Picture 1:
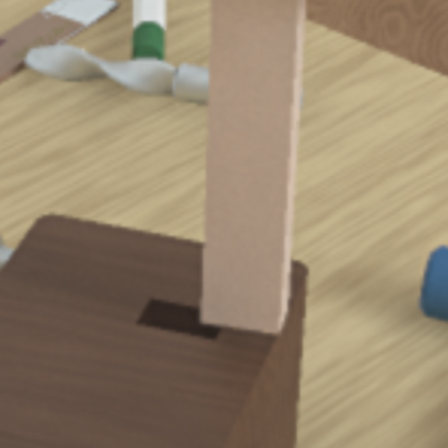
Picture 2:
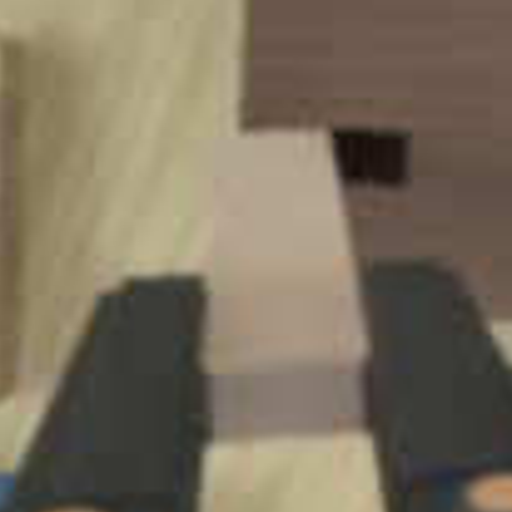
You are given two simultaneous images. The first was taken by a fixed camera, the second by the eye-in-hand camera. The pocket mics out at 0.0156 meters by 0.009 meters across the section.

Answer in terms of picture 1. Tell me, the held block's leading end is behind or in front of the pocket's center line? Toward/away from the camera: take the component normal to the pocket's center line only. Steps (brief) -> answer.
Picture 1: tip at (244, 318), pocket at (182, 319)
Picture 2: tip at (278, 155), pocket at (357, 157)
Let g be the gap along the axis, d the offset away from picture 1's camera, and s the offset to the right in picture 1
s ≈ 11.4 mm
In picture 1 it looks 0.4 mm out along the axis: 0.82 g + 0.57 d - 0.01 s = 0.4
In picture 2 it looks -2.9 mm out along the axis: 0.28 g + 0.96 d - 0.01 s = -2.9
Solving: g = 3.3 mm, d = -3.9 mm
Answer: in front

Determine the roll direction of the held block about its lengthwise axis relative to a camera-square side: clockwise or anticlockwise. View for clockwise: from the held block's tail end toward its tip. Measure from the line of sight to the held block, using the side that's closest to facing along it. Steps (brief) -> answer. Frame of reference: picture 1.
Across its tip, its midline runs from (210, 313) to (279, 324)
Square to the camera, that would run from (209, 317) to (279, 320)
So it's rolled about 10° clockwise
Answer: clockwise

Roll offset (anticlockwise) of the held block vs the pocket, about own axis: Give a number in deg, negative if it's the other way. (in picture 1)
5
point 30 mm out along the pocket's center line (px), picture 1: (187, 180)
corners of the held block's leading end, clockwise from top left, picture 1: (213, 303), (282, 314), (275, 334), (206, 323)
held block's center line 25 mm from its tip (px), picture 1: (249, 204)
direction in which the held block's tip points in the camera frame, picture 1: [0.00, 0.83, 0.56]
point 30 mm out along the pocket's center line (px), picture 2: (372, 218)
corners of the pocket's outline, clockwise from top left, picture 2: (308, 127), (410, 130), (406, 186), (305, 183)
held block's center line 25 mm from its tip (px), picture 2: (280, 202)
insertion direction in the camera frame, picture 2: [-0.16, -0.20, 0.97]
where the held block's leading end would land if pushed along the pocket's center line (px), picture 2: (278, 149)
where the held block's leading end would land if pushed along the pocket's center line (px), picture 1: (243, 333)

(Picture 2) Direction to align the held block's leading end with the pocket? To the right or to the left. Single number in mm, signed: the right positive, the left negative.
11.7
